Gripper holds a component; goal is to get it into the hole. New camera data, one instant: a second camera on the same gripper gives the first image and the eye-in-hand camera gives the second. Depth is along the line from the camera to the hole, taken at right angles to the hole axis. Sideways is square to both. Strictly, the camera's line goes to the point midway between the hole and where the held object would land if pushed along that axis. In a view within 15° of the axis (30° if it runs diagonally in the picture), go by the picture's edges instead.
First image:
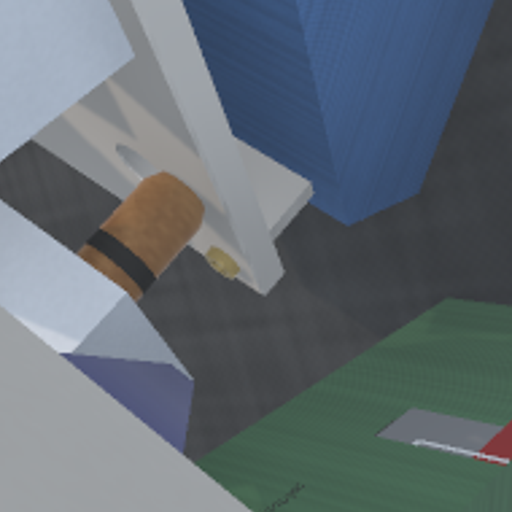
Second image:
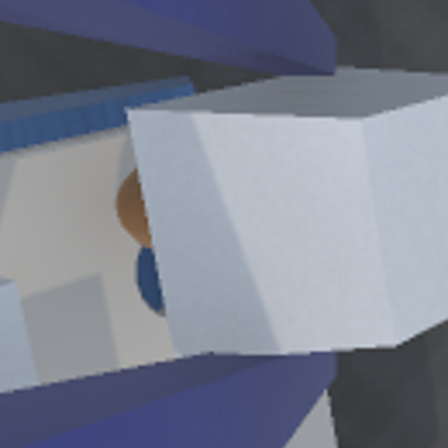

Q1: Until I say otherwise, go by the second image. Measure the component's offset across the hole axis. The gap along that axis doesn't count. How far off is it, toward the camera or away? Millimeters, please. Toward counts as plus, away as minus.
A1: +4.4 mm

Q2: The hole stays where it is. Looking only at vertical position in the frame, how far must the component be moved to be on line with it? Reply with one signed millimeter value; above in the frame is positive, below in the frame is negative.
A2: -6.6 mm
